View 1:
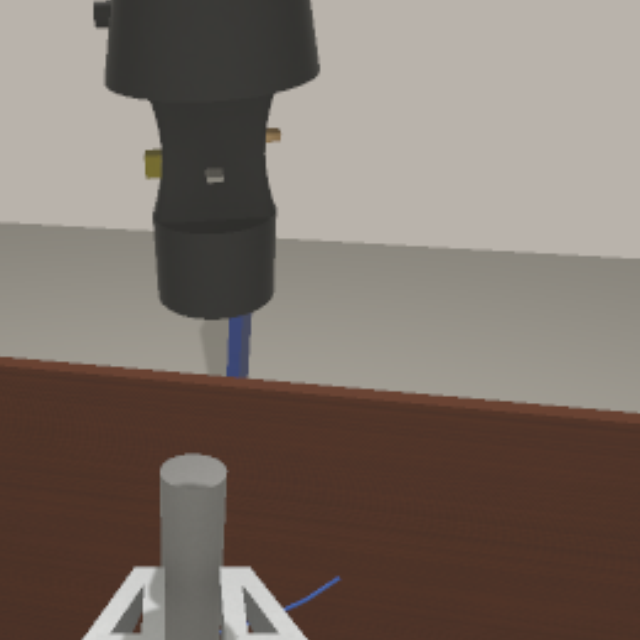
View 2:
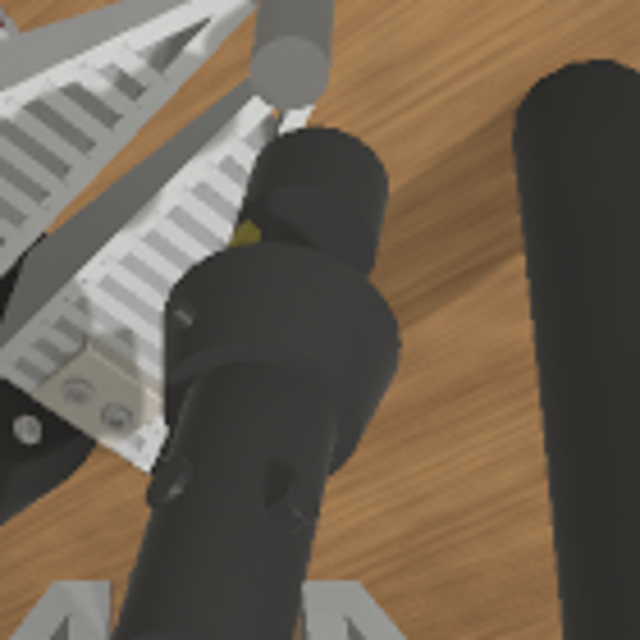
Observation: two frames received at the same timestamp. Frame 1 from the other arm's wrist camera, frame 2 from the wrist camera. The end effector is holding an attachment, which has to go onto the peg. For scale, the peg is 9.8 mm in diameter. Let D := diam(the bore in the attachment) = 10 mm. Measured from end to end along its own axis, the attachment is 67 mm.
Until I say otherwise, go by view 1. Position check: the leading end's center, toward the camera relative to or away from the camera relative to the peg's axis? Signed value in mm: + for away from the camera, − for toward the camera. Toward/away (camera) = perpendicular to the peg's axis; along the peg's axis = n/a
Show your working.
View 1: leading end at [216, 293], peg at [193, 471]
View 2: leading end at [319, 185], peg at [289, 74]
Let g be the gap along the axis, d the offset away from view 1's camera, and s the offset to the right in view 1
s ≈ 2.5 mm
In view 1 it looks 23.3 mm out along the axis: 0.85 g + 0.53 d - 0.01 s = 23.3
In view 2 it looks 11.1 mm out along the axis: 0.49 g - 0.66 d + 0.57 s = 11.1
Solving: g = 25.0 mm, d = 3.9 mm
So: 3.9

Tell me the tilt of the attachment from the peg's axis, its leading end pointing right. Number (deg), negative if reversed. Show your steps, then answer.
Leading end at [216, 293]
30 mm back along its center line: [209, 25]
If it were straight, that would be at [225, 21]
The difference has a component of 15.2 px left
At about 9.37 px/mm, that's 15.2 / 9.37 = 1.6 mm
Its tail end leans asin(1.6 / 30) = 3° that way, so its leading end points right
So: 3

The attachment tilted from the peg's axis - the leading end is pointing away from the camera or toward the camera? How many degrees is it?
6° away

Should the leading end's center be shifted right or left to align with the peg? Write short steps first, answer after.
Leading end at [216, 293], peg at [193, 471]
Gap along the axis ≈ 25.0 mm
Pushed straight on, it lands at [210, 458]
Its miss has a component of 16.6 px right
Scale that way ≈ 6.77 px/mm
Offset = 16.6 / 6.77 = 2.5 mm
So: left
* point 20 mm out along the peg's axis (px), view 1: [196, 341]
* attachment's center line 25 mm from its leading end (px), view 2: [280, 337]
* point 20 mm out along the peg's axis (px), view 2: [280, 167]
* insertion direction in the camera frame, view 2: [0.12, -0.74, 0.67]
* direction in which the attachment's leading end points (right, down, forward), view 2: [0.23, -0.75, 0.62]
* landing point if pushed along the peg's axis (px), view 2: [326, 67]

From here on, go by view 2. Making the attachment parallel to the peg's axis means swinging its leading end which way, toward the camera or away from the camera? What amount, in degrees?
2° away

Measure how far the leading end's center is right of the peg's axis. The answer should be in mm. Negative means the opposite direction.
4.4
